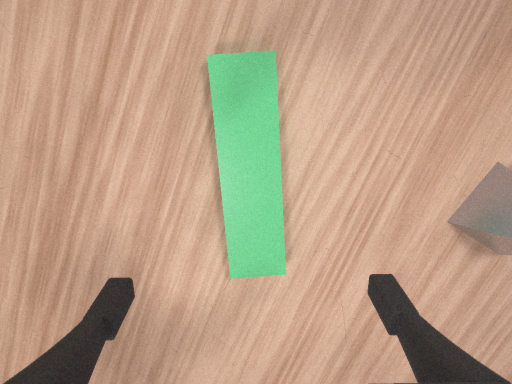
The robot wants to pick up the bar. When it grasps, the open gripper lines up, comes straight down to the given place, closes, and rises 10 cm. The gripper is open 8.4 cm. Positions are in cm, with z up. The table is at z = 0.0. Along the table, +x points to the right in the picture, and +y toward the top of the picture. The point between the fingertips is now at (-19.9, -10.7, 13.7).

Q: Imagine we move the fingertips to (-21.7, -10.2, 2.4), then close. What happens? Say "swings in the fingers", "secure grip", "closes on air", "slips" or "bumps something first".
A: closes on air

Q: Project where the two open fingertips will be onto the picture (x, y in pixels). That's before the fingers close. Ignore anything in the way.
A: (157, 180) and (287, 179)

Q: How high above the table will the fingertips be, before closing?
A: 2.4 cm

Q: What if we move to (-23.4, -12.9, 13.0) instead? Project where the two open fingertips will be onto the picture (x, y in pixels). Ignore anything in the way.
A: (57, 325) and (270, 322)
